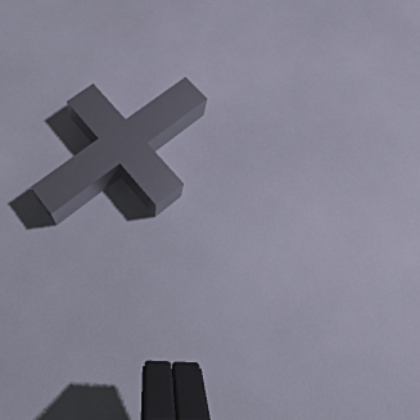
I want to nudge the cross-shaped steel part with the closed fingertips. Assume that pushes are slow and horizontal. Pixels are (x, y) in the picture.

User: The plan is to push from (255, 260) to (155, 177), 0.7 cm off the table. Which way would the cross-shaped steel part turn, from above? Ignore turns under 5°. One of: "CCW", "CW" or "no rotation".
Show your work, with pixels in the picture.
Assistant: In the picture, it goes mostly left.
The center of mass is at (123, 148).
The push's line passes through the center of mass.
Pushing left, through the center of mass, slides it with almost no turn.
Answer: no rotation
